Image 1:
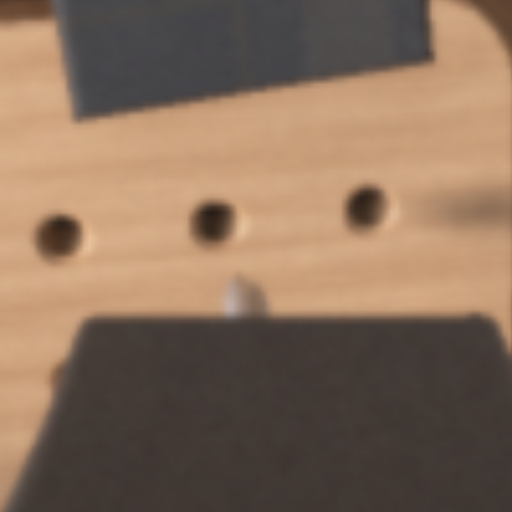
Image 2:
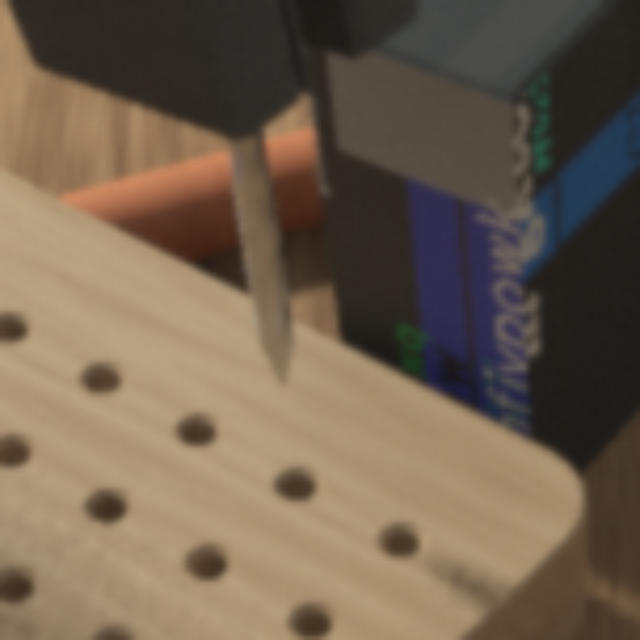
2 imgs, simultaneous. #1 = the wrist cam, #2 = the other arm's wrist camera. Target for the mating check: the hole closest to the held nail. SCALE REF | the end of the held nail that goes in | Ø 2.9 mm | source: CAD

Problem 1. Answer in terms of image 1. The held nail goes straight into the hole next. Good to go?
Yes. It's lined up and straight, so push it straight in.

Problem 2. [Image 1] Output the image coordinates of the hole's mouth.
(218, 224)

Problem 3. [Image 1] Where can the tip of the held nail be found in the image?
(236, 277)

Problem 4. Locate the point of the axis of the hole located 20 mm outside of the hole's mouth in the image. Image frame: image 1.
(252, 323)

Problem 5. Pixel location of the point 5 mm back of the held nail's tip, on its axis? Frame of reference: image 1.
(245, 302)

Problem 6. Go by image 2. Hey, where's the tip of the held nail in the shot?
(283, 383)

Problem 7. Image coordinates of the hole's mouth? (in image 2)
(298, 483)

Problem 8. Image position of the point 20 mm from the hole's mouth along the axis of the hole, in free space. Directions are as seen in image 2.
(270, 300)

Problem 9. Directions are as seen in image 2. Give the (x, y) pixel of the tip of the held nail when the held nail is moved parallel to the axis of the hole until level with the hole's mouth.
(298, 483)

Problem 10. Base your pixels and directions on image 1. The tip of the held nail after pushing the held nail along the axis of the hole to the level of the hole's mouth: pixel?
(218, 224)
